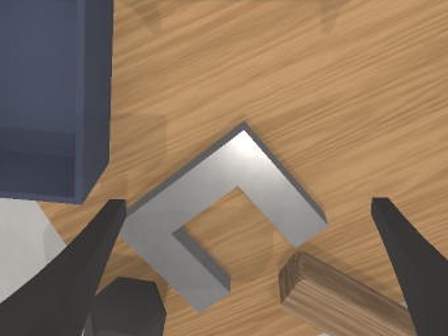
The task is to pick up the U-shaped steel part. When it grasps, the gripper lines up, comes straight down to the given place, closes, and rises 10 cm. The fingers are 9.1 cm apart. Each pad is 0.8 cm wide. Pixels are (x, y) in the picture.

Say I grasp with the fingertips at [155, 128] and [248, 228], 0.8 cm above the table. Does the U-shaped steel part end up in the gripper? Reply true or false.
true
